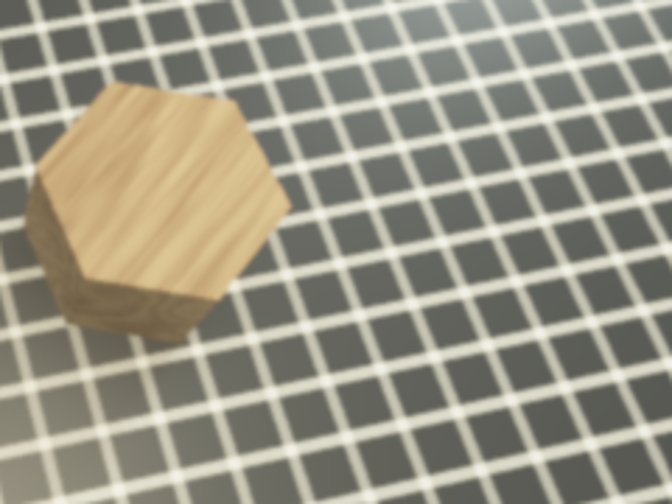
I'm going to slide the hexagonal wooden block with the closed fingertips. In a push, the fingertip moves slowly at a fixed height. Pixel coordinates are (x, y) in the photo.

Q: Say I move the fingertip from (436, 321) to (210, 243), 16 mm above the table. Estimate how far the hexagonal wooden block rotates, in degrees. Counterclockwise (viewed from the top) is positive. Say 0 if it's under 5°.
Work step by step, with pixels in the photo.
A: In the photo, it goes mostly left.
The center of mass is at (147, 216).
The push's line passes through the center of mass.
Pushing left, through the center of mass, slides it with almost no turn.
Answer: 0
